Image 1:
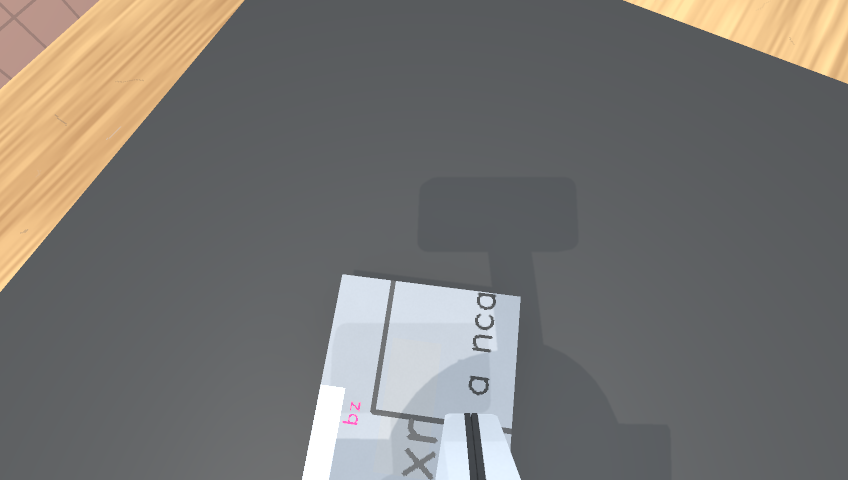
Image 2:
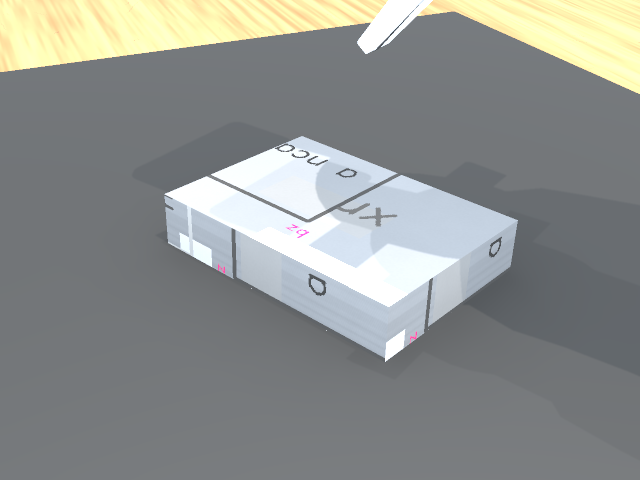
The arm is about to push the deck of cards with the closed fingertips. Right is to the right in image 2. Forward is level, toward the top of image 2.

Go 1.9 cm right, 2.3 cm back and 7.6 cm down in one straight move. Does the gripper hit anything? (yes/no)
yes
